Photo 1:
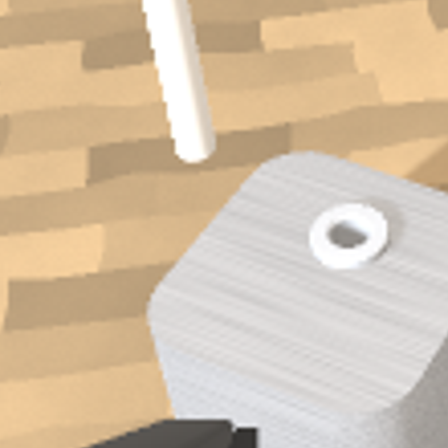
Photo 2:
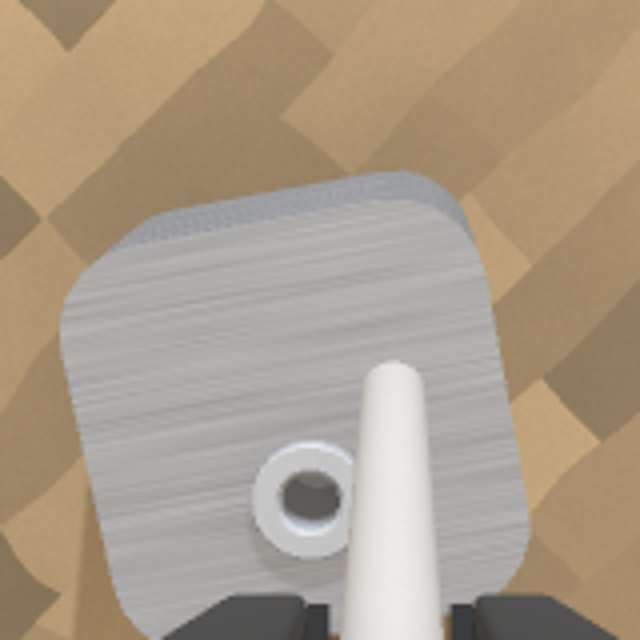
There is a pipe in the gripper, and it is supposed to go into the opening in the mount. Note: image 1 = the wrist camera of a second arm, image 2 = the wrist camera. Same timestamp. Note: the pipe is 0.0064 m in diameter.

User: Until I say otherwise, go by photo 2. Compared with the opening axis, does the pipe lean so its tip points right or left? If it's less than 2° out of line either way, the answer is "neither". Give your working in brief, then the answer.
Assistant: Tip at (393, 393)
50 mm back along its center line: (391, 574)
If it were straight, that would be at (391, 574)
The difference has a component of 0.0 px left
At about 14.75 px/mm, that's 0.0 / 14.75 = 0.0 mm
Its back end leans asin(0.0 / 50) = 0° that way
=> neither
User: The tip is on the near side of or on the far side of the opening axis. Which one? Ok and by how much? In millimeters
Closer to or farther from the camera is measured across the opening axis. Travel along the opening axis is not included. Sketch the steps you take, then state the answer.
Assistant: Photo 2: tip at (393, 393), opening at (310, 503)
Photo 1: tip at (196, 147), opening at (349, 231)
Let g be the gap along the axis, d the offset away from photo 2's camera, and s the offset to the right in photo 2
s ≈ 7.8 mm
In photo 2 it looks -12.0 mm out along the axis: 0.32 g + 0.95 d - 0.06 s = -12.0
In photo 1 it looks 16.8 mm out along the axis: 0.69 g + 0.45 d + 0.57 s = 16.8
Solving: g = 33.1 mm, d = -23.3 mm
=> 23.3 mm to the near side
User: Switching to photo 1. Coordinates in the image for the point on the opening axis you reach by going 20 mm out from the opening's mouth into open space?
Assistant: (340, 153)
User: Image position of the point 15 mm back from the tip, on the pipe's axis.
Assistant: (182, 78)
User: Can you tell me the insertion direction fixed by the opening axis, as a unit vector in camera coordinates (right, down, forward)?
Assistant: [0.00, 0.75, 0.66]
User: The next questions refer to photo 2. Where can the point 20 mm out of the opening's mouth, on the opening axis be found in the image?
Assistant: (300, 560)
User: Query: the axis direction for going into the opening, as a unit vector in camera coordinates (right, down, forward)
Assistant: [0.00, -0.14, 0.99]
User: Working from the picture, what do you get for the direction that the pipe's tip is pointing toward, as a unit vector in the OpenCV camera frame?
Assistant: [0.00, -0.14, 0.99]
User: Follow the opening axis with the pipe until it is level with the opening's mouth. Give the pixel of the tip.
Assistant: (393, 325)
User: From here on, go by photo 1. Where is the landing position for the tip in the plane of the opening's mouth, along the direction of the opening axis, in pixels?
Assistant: (225, 282)
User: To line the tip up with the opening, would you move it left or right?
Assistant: right
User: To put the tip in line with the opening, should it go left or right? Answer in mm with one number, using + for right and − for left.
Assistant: +23.5
